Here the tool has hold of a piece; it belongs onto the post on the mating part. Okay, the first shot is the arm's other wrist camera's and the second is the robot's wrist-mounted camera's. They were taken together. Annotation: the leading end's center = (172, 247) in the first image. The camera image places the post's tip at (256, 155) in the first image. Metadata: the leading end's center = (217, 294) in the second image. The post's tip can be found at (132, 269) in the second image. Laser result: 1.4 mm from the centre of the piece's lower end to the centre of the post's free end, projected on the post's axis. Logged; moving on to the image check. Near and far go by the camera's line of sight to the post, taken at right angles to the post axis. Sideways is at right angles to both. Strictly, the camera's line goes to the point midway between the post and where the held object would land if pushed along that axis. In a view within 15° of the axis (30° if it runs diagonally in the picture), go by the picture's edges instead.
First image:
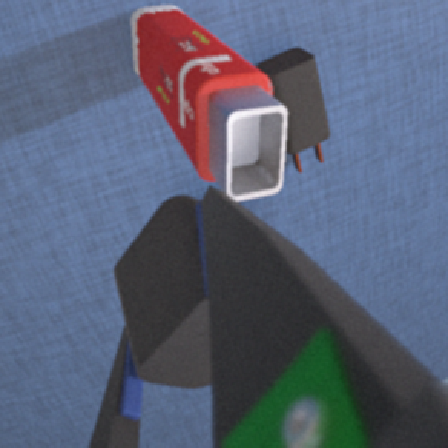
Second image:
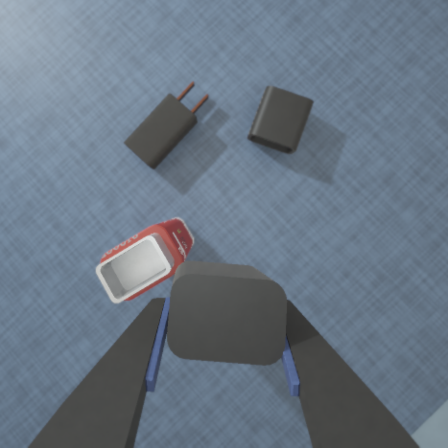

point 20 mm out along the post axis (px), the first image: (291, 196)
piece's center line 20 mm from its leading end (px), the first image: (193, 303)
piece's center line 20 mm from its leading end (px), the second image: (222, 307)
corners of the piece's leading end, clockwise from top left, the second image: (175, 259), (262, 266), (259, 329), (170, 322)
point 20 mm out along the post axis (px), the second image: (119, 280)
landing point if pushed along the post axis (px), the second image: (217, 293)
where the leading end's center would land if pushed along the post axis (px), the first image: (170, 243)
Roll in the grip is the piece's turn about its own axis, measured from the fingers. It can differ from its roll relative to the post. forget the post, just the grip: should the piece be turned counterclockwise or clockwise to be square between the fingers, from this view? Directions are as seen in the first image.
counterclockwise
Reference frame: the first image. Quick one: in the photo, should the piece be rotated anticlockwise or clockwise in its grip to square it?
It should be rotated anticlockwise in its grip.
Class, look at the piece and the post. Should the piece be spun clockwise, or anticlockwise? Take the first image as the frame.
anticlockwise
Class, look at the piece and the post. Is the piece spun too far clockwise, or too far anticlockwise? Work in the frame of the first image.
clockwise
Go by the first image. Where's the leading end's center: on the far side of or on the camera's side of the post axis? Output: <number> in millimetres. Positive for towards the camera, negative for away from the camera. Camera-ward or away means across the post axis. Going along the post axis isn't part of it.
-10.1
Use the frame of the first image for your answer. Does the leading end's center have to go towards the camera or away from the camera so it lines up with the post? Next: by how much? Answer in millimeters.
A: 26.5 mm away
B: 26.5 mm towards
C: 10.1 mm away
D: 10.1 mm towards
D
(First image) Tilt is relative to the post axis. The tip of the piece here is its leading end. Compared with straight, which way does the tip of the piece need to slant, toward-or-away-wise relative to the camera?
Away from the camera
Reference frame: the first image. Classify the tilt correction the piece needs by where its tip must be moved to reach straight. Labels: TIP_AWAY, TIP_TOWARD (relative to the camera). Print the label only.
TIP_AWAY
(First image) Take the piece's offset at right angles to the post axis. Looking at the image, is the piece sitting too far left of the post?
Yes
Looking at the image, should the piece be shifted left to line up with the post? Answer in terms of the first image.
No
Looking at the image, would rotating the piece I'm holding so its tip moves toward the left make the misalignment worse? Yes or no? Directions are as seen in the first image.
No
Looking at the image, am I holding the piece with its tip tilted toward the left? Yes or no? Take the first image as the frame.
No
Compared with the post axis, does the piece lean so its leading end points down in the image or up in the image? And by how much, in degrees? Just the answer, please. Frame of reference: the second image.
2° down
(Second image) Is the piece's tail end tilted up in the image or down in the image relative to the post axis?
up
